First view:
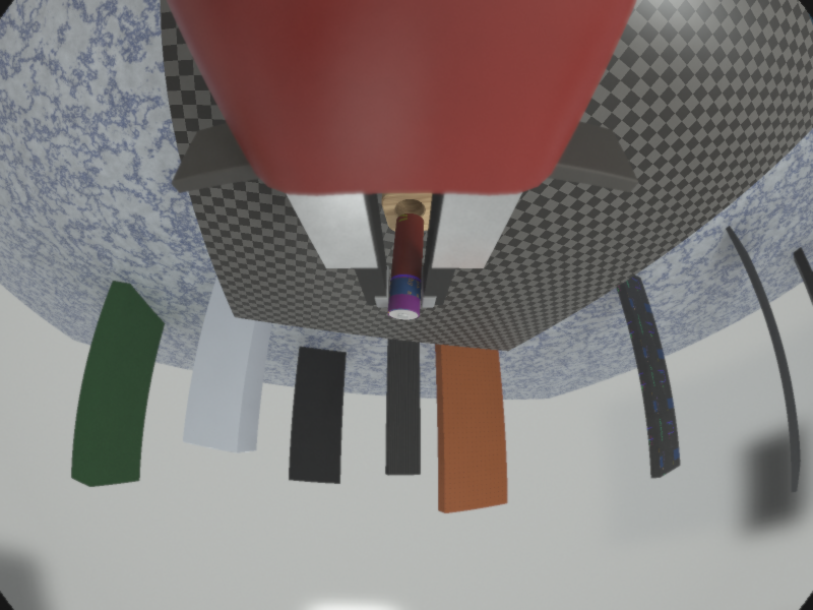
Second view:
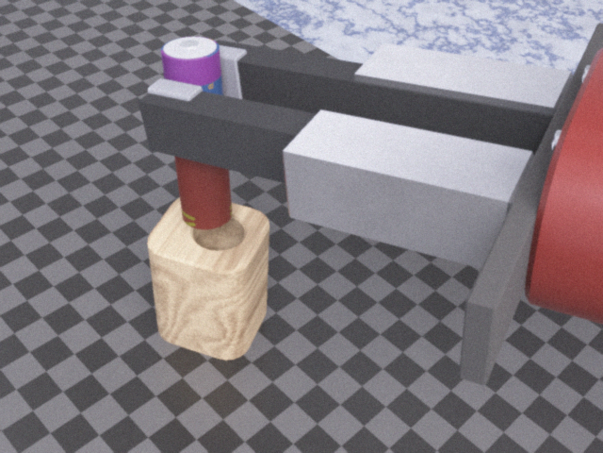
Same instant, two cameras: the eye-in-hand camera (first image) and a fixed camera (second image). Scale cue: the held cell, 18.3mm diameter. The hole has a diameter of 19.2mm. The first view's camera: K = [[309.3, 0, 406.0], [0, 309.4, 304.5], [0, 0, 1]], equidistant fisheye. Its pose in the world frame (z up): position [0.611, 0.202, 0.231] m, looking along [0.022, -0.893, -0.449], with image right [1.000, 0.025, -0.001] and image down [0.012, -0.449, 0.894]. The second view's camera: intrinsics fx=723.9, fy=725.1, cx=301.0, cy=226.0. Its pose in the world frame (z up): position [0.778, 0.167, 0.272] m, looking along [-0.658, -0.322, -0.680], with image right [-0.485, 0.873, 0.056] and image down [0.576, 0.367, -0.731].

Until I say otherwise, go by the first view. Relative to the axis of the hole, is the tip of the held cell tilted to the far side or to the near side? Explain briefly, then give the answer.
Tip at (410,221)
50 mm back along its center line: (405,290)
If it were straight, that would be at (410,286)
The difference has a component of 4.4 px to the far side
At about 0.86 px/mm, that's 4.4 / 0.86 = 5.1 mm
Its rear end leans asin(5.1 / 50) = 6° that way, so its tip points to the near side
So: Near side
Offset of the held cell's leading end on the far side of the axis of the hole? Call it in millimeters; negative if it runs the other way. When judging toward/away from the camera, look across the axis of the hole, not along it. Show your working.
The first view: tip at (410,221), hole at (409,210)
The second view: tip at (207,215), hole at (218,230)
Let g be the gap along the axis, d the offset away from the first view's camera, and s the offset to the right in the first view
s ≈ 0.2 mm
In the first view it looks 7.3 mm out along the axis: 0.72 g + 0.7 d = 7.3
In the second view it looks -3.9 mm across the axis (right is positive): -0.84 d - 0.54 s = -3.9
Solving: g = 5.8 mm, d = 4.5 mm
So: 4.5
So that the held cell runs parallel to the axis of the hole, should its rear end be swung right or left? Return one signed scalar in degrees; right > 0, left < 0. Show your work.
Tip at (410,221)
50 mm back along its center line: (405,290)
If it were straight, that would be at (410,286)
The difference has a component of 5.7 px left
At about 1.73 px/mm, that's 5.7 / 1.73 = 3.3 mm
Its rear end leans asin(3.3 / 50) = 4° that way, so its tip points right
So: 4
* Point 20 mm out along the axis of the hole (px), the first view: (410,233)
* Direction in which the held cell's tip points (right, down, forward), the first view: [0.06, -0.93, 0.35]
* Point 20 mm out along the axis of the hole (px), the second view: (217,189)
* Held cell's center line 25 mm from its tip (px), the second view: (201,157)
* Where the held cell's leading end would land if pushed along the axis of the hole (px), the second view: (208,227)
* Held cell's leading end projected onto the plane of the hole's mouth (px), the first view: (410,214)
